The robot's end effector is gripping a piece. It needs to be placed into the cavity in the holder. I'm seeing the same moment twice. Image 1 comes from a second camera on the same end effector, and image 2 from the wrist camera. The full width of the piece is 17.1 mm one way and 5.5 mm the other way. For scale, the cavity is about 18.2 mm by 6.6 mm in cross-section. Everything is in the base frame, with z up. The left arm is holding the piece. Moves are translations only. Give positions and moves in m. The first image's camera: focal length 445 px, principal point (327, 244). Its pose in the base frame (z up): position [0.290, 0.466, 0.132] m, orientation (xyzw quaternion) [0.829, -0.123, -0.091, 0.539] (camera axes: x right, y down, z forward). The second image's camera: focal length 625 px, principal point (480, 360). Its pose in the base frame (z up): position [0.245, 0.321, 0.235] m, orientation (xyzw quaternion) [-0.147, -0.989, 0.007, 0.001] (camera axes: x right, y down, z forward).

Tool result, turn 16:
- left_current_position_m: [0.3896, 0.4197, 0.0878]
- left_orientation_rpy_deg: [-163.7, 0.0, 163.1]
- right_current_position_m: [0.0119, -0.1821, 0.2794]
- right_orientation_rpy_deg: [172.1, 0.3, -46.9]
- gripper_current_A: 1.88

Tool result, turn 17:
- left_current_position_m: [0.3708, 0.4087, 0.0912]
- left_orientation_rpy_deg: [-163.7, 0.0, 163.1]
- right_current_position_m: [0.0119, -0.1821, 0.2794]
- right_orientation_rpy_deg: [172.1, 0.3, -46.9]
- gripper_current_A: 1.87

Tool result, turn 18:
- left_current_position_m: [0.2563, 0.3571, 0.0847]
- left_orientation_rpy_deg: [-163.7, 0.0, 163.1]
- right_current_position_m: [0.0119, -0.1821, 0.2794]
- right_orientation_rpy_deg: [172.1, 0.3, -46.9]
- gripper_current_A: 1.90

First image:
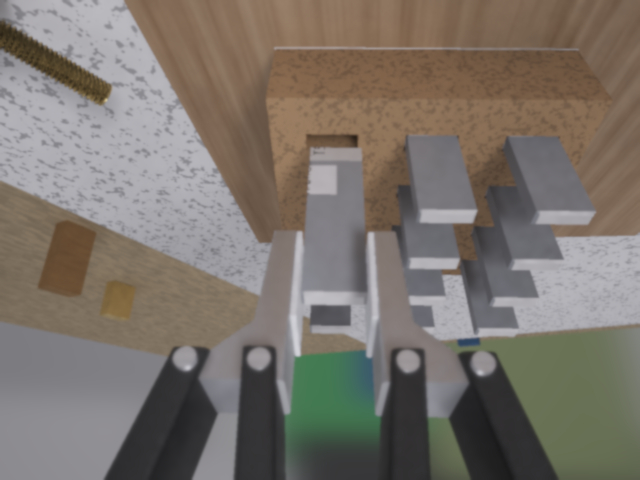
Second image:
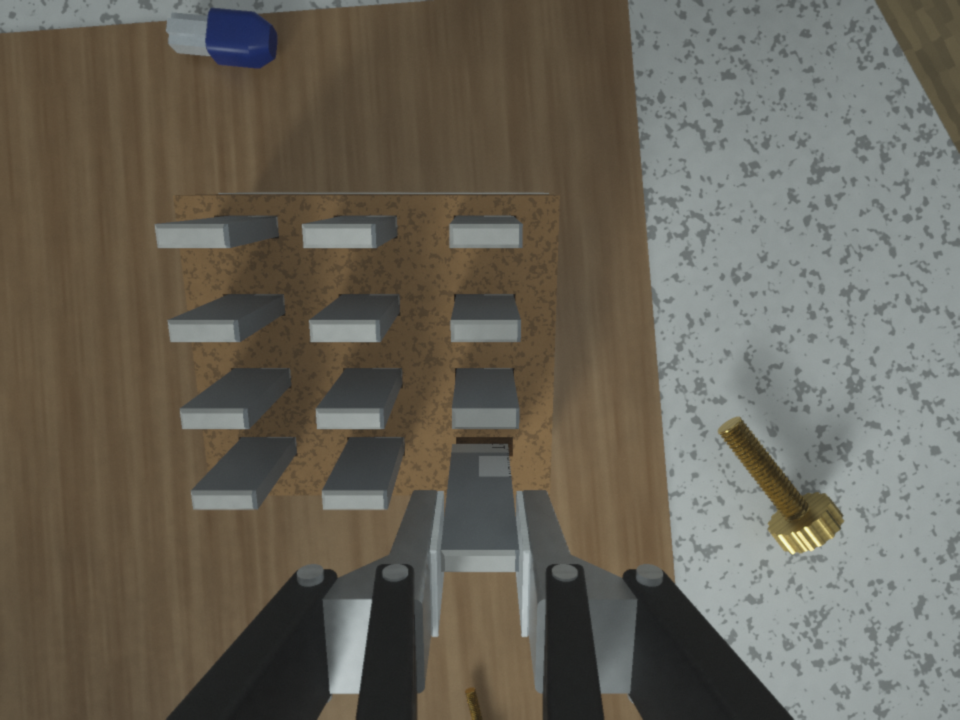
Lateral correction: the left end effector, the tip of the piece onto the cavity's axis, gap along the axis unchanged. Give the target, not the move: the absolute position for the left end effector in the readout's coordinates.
[0.2551, 0.3581, 0.0845]

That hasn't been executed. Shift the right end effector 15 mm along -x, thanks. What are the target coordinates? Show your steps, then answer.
Now at [0.0119, -0.1821, 0.2794]
Move by [-0.0150, 0.0000, 0.0000]
x: 0.0119 - 0.0150 = -0.0031
y: -0.1821 + 0.0000 = -0.1821
z: 0.2794 + 0.0000 = 0.2794
So: [-0.0031, -0.1821, 0.2794]

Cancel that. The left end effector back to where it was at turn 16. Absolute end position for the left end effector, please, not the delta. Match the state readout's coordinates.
[0.3896, 0.4197, 0.0878]

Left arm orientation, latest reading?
[-163.7, 0.0, 163.1]
